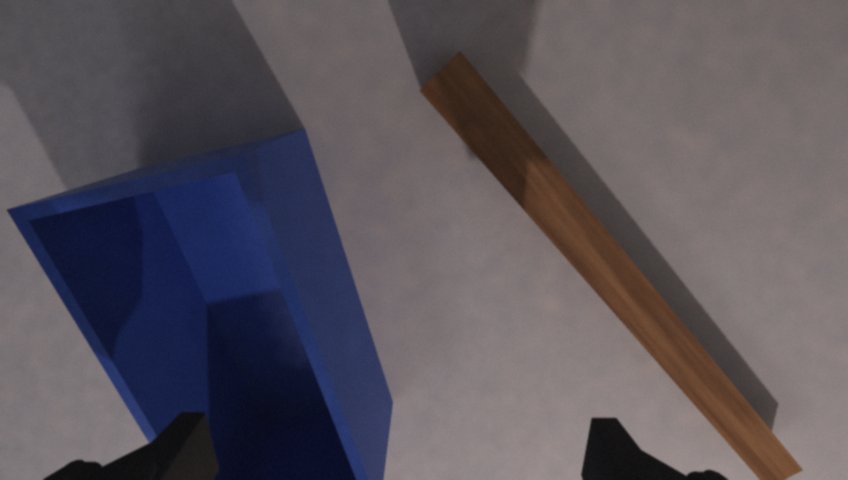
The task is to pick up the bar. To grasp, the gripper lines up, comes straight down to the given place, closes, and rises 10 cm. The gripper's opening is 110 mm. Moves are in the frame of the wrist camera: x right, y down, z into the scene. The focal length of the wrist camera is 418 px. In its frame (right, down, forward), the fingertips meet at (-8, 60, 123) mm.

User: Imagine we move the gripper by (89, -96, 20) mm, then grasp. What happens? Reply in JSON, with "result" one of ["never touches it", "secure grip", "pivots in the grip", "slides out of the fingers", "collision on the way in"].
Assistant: {"result": "collision on the way in"}

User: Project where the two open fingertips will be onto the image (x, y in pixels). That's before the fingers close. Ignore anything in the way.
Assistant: (499, 136) and (823, 136)

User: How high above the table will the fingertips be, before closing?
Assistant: 8 mm

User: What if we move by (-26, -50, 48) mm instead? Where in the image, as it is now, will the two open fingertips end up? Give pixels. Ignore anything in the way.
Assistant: (208, 263) and (476, 265)
